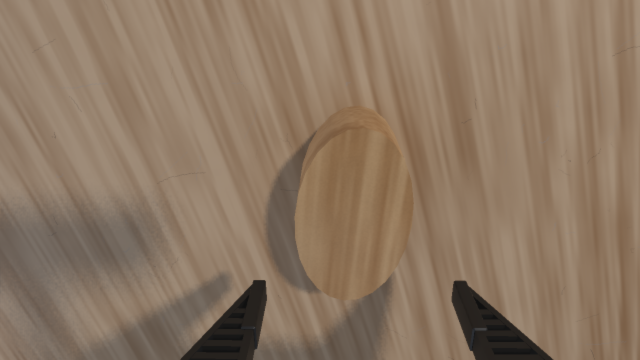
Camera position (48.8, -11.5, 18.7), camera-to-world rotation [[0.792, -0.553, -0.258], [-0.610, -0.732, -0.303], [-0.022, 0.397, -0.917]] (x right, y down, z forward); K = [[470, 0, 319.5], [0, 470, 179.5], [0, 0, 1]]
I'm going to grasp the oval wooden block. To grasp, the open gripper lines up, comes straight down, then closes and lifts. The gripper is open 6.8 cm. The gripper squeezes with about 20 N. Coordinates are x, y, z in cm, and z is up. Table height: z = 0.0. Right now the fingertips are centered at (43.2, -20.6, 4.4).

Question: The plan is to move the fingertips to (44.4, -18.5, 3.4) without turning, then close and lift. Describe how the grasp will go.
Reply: The fingers miss it, and close on air.
